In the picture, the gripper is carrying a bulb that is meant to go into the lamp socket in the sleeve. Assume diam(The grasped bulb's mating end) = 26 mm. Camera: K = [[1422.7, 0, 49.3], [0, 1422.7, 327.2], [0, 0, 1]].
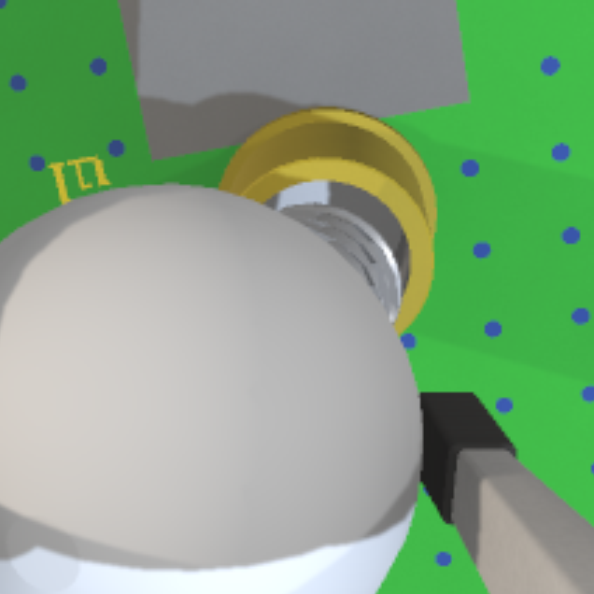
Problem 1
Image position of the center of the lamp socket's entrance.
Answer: (322, 264)
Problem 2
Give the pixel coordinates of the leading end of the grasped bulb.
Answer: (321, 283)
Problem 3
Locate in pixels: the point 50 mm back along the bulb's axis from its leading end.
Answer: (194, 406)
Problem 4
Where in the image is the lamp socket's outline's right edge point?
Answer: (410, 266)
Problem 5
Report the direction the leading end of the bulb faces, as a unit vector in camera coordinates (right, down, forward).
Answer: [0.47, -0.33, 0.82]
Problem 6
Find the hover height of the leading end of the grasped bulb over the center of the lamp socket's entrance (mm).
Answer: 8.6 mm
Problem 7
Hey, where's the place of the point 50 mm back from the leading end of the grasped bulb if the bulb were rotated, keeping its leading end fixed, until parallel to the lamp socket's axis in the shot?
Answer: (316, 414)
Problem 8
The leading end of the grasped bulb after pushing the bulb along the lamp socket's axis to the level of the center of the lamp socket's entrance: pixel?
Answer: (321, 265)
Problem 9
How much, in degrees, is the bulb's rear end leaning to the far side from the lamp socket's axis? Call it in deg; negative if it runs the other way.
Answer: 1
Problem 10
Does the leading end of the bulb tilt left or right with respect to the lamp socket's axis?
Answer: Right
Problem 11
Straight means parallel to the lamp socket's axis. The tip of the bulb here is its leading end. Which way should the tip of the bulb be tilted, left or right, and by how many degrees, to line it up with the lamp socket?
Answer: Left, 17 degrees
